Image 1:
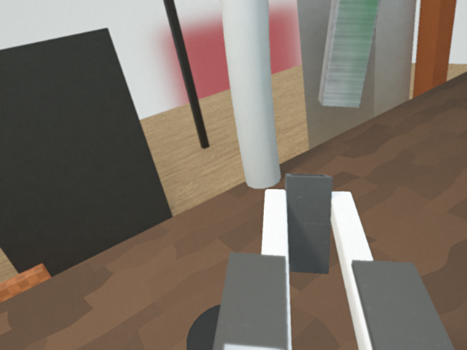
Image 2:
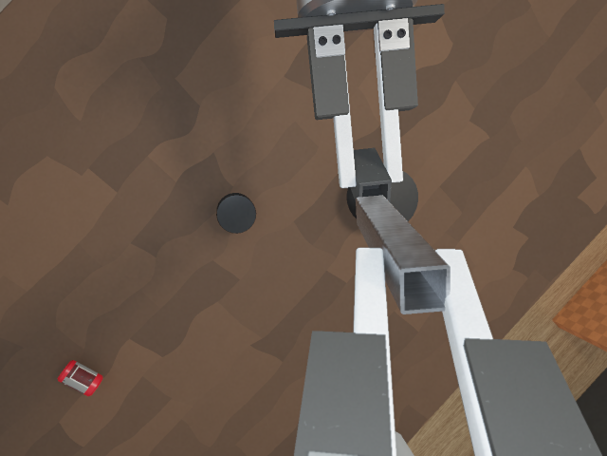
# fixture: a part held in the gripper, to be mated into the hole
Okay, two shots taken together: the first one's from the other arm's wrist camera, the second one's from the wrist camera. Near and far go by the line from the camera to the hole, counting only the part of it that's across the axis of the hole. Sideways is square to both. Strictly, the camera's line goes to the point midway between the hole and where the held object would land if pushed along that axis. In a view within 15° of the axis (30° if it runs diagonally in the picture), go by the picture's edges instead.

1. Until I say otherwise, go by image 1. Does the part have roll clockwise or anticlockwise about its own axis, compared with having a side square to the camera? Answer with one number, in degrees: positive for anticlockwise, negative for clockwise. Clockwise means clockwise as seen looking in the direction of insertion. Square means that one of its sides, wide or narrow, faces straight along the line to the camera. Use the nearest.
11

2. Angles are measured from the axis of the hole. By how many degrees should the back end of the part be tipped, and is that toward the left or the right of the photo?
6°, toward the left.

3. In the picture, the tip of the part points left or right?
left

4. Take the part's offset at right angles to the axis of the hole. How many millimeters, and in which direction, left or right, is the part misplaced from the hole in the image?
12.1 mm, right

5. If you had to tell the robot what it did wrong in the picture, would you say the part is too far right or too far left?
I'd say it's too far right.

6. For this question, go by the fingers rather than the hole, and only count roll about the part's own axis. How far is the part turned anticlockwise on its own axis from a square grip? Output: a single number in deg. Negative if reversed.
3

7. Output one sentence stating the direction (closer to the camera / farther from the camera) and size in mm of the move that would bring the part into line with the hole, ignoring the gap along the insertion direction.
Move it 10.9 mm farther from the camera.

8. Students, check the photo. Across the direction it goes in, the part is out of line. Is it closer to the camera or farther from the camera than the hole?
Closer

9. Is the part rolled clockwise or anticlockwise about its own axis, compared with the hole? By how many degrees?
0°

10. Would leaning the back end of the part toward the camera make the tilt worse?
Yes

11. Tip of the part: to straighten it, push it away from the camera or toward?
Toward

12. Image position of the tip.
[338, 102]

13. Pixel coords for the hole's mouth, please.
[307, 175]

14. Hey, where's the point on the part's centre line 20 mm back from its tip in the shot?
[346, 52]

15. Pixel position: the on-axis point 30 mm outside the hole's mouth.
[309, 111]

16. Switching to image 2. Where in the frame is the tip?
[370, 210]

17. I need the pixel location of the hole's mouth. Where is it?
[374, 195]

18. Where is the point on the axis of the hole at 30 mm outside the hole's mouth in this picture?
[387, 225]

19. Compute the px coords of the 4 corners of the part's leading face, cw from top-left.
[355, 197], [384, 195], [385, 222], [356, 225]

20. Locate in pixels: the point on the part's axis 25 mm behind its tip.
[379, 223]

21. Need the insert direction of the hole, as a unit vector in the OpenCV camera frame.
[-0.09, -0.60, 0.80]

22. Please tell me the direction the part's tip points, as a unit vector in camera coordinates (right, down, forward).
[-0.01, -0.29, 0.96]

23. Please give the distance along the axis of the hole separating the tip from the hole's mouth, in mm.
31.6

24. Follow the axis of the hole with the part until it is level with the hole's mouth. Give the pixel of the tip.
[358, 179]

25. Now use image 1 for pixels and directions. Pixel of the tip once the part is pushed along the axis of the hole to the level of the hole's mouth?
[335, 177]
